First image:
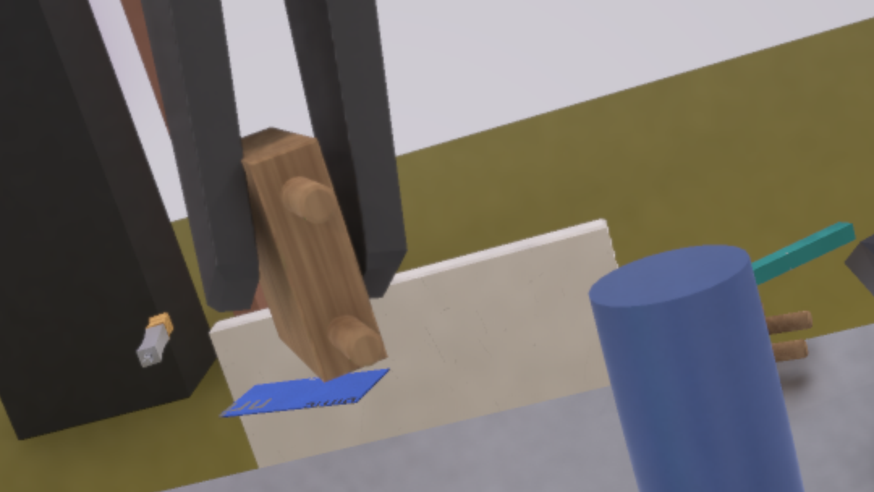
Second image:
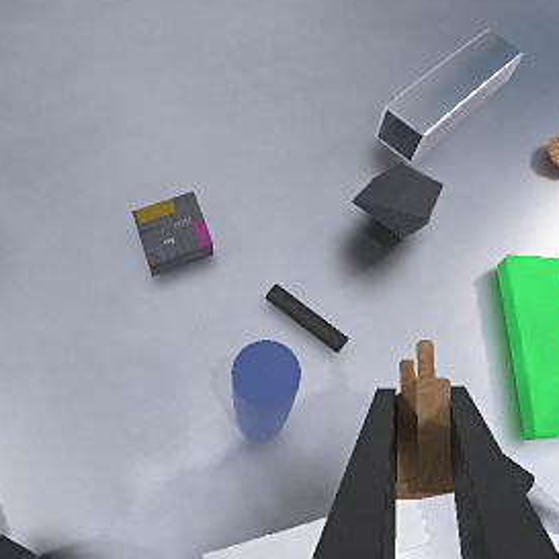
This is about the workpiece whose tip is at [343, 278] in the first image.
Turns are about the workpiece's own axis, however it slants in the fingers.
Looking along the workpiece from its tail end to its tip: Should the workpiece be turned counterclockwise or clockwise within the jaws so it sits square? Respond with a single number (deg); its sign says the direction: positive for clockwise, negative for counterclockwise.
-16
